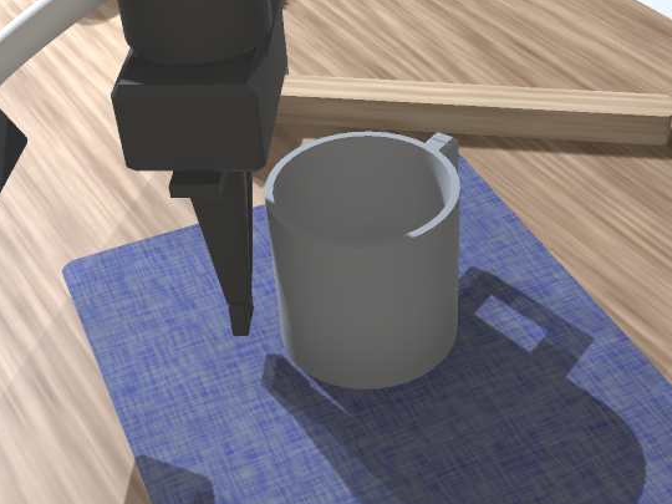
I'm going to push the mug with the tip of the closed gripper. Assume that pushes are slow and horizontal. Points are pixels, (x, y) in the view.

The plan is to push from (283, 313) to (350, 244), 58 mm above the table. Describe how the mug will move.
It slides along with almost no turn.
